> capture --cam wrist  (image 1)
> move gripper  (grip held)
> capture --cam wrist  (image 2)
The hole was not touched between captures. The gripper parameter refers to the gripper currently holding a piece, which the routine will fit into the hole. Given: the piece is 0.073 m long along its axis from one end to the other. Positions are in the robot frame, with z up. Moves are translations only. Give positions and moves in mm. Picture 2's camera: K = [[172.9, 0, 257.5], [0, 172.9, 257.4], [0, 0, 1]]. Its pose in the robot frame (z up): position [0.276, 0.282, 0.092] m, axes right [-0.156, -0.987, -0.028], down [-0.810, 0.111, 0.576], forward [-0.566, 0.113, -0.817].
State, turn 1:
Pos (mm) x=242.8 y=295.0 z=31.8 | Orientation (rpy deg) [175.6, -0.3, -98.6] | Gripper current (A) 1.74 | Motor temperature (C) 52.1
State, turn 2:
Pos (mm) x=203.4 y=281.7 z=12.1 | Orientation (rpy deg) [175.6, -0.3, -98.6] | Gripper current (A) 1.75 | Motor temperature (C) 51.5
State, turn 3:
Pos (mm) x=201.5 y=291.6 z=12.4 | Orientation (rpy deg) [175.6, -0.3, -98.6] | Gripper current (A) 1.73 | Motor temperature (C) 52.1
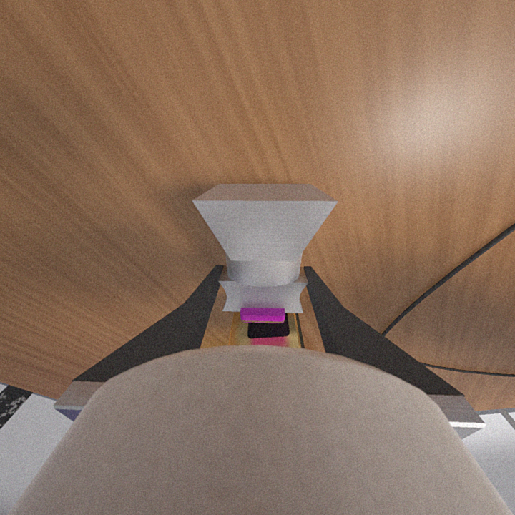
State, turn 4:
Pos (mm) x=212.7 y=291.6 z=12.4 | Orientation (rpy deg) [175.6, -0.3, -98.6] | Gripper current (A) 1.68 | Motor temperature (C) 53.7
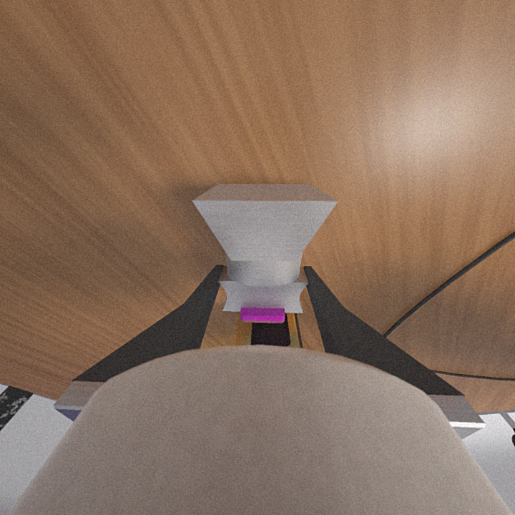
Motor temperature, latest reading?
53.7 C
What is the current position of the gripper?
x=212.7 y=291.6 z=12.4
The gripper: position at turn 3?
x=201.5 y=291.6 z=12.4
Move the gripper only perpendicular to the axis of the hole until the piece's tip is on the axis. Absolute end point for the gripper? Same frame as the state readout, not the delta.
x=212.7 y=289.0 z=14.2
